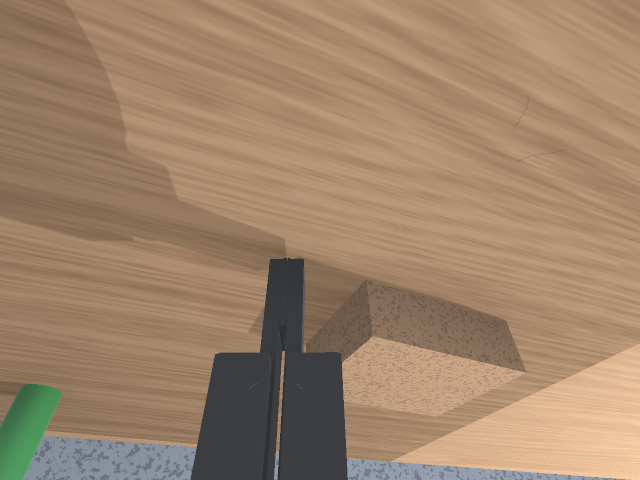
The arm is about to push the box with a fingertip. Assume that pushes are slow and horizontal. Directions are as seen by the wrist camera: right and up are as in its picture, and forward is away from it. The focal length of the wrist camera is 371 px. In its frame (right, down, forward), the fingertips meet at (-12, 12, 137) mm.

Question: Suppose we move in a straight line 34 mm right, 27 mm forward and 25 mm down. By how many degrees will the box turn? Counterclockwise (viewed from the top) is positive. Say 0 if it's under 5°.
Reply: 0

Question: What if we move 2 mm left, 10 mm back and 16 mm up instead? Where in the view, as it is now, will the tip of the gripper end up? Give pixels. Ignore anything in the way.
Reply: (280, 228)
